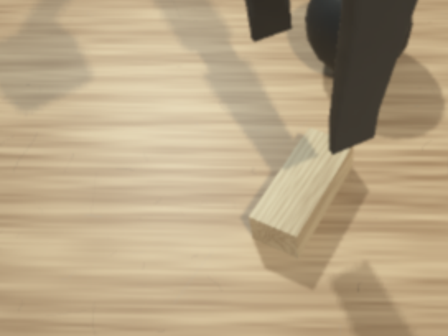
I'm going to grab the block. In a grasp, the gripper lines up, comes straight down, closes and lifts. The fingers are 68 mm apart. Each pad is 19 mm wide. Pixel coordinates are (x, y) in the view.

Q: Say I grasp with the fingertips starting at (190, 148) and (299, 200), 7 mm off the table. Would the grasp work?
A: No.
